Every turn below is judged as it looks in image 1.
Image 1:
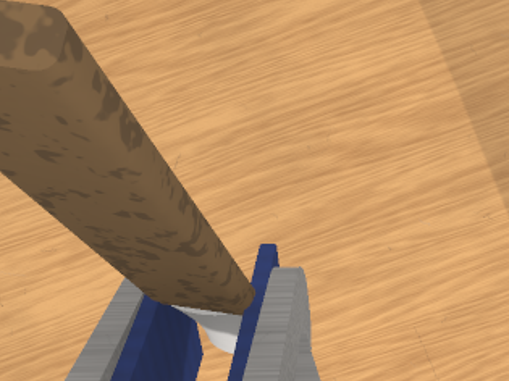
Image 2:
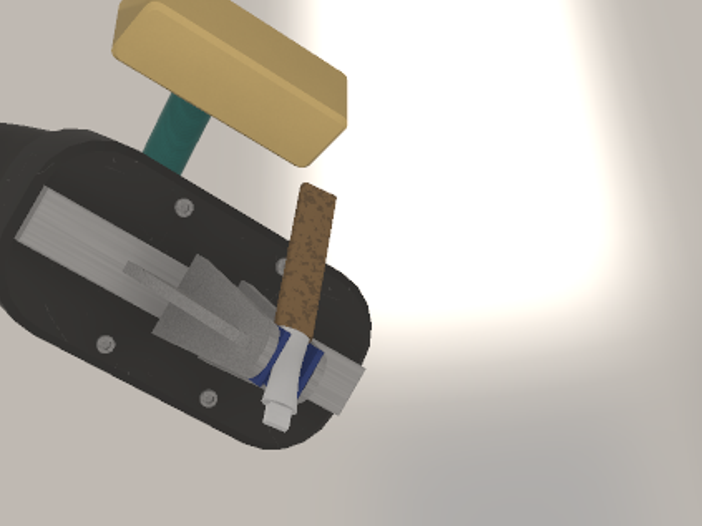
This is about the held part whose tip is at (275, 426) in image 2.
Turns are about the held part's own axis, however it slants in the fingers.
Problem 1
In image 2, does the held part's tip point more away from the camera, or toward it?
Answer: Toward
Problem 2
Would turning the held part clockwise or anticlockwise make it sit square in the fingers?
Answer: Anticlockwise
